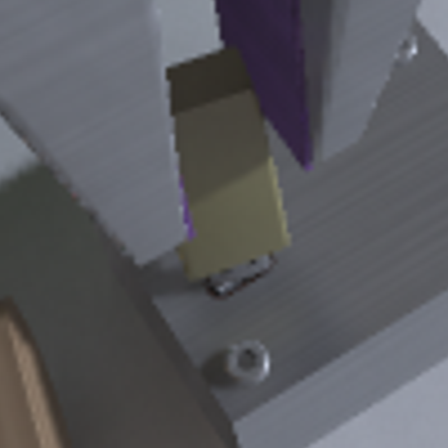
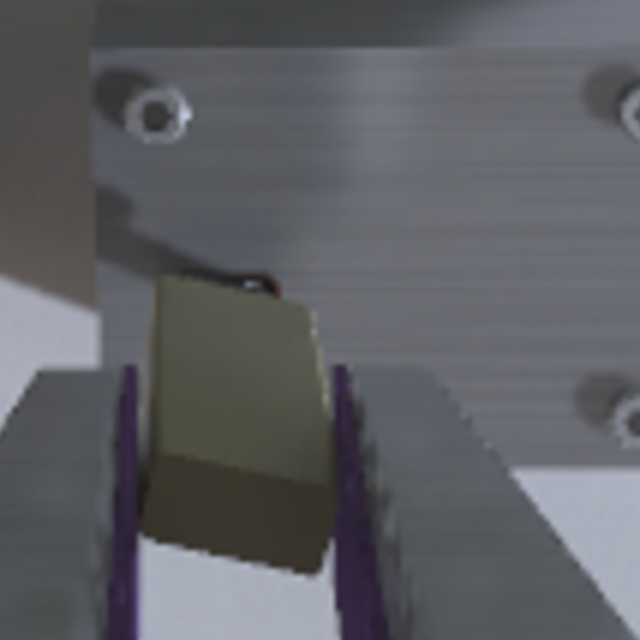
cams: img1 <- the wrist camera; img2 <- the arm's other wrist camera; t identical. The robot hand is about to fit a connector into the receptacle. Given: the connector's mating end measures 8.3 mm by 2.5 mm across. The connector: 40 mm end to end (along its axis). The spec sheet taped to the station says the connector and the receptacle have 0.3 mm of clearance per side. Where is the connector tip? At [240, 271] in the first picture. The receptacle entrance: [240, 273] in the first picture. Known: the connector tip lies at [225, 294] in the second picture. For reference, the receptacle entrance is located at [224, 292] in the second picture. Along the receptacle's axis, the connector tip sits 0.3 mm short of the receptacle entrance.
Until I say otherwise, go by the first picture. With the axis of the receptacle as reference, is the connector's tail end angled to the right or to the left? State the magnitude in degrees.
2° left
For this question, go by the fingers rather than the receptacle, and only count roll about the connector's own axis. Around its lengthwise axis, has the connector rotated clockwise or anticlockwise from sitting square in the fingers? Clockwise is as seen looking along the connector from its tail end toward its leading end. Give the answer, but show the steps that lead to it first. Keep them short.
Across its leading end, its midline runs from [209, 282] to [270, 261]
Square in the fingers, that would run from [212, 287] to [267, 255]
So it's rolled about 12° clockwise
So: Clockwise
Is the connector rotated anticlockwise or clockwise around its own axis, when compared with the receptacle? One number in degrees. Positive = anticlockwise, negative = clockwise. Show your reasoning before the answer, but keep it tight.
Across its leading end, its midline runs from [209, 282] to [270, 261]
Matched to the receptacle, that would run from [212, 287] to [267, 255]
So it's rolled about 12° clockwise
So: -12
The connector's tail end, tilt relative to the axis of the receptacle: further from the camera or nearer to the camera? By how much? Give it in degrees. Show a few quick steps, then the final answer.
Leading end at [240, 271]
30 mm back along its center line: [203, 138]
If it were straight, that would be at [217, 158]
The difference has a component of 23.7 px further from the camera
At about 7.88 px/mm, that's 23.7 / 7.88 = 3.0 mm
Its tail end leans asin(3.0 / 30) = 6° that way, so its leading end points nearer to the camera
So: 6° further
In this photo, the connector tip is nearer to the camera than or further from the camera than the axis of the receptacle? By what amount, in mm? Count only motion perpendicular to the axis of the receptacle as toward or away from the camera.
0.0 mm
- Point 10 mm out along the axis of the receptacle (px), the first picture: [233, 239]
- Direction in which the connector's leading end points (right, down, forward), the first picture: [0.04, 0.53, 0.85]
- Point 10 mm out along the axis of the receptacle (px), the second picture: [227, 349]
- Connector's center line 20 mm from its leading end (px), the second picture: [231, 389]
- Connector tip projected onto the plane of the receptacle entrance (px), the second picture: [225, 292]
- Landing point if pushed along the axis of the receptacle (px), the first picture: [240, 272]
